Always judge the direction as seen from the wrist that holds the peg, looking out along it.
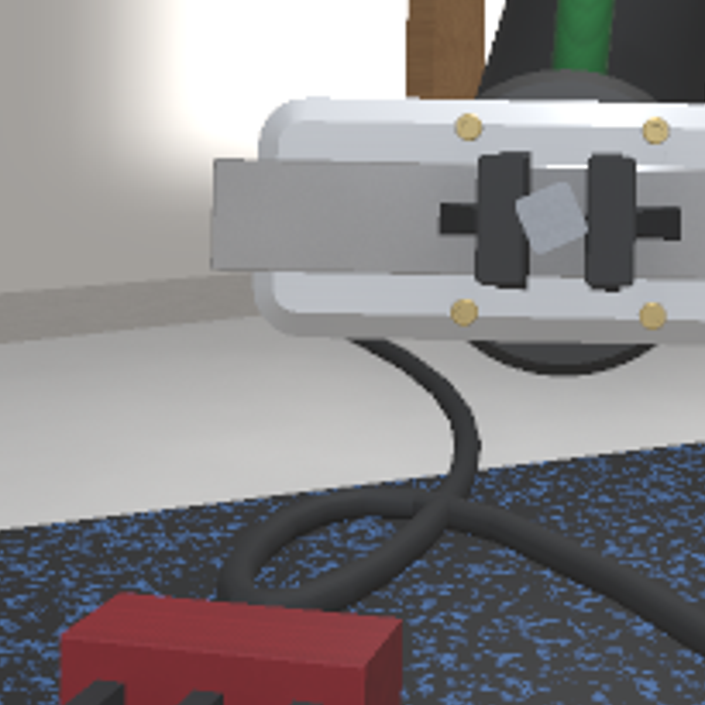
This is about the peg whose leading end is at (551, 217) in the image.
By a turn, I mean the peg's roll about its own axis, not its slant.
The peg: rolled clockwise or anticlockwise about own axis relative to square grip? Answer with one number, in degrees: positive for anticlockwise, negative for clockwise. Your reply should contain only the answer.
-24.4
